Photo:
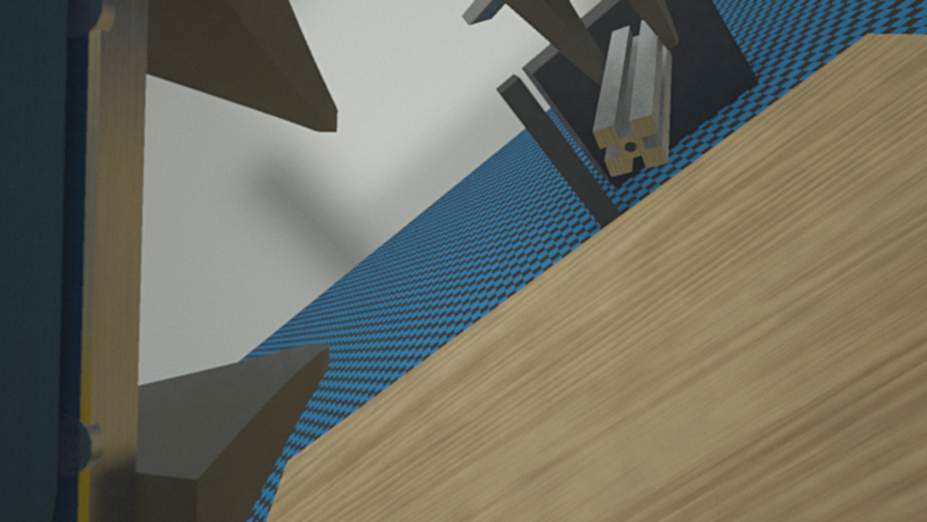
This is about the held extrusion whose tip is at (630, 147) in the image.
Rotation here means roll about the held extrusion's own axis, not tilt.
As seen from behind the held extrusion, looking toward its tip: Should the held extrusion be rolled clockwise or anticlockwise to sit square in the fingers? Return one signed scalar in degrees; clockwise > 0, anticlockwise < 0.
+22
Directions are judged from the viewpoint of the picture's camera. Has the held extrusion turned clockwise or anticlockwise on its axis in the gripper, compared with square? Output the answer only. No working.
Clockwise
